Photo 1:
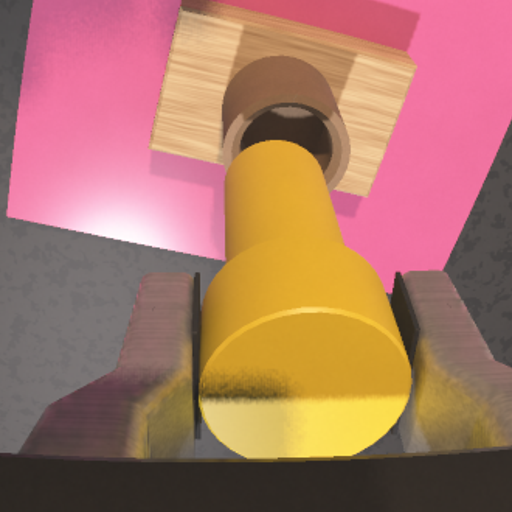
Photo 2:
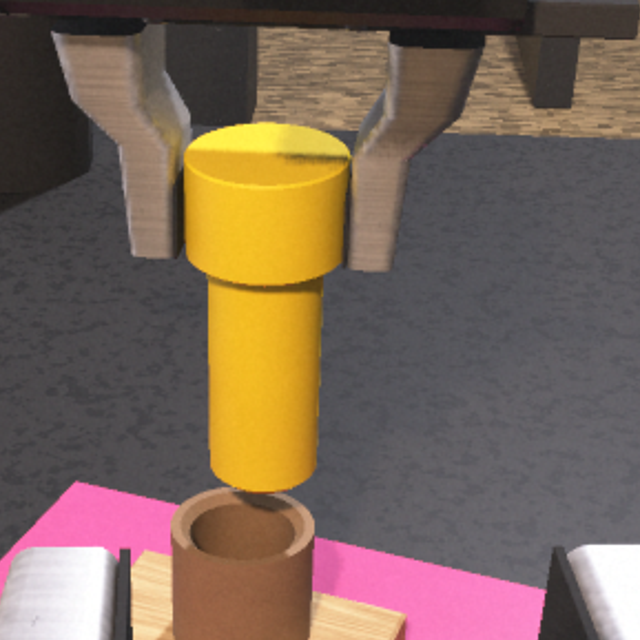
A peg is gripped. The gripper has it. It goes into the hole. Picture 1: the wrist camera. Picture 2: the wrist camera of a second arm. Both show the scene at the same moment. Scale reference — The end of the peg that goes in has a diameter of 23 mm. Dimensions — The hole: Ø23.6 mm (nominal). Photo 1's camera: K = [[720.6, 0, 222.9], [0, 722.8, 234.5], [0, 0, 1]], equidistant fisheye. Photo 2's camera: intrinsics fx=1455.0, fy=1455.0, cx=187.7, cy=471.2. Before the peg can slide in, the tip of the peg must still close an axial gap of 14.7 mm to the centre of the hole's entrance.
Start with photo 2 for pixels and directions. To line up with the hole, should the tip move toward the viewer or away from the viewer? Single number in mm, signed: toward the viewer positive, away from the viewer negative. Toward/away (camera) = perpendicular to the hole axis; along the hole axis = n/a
-0.3

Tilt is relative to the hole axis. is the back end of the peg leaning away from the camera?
no

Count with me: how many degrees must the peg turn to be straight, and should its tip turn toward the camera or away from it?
3 degrees, toward the camera.

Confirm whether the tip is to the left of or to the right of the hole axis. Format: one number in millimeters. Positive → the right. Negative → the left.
4.3
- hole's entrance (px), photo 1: (287, 153)
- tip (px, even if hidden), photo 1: (273, 183)
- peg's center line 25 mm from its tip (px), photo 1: (282, 237)
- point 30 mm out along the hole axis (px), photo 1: (298, 216)
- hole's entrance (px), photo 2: (242, 524)
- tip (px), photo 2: (263, 468)
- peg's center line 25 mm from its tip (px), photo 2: (264, 368)
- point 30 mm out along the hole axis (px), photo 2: (243, 405)
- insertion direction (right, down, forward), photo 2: [0.01, 0.85, 0.52]
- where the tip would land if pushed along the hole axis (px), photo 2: (261, 525)
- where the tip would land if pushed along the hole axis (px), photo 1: (269, 155)

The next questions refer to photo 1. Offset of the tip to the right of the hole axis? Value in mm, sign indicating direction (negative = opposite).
-4.3

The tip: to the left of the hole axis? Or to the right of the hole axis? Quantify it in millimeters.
4.3 mm left
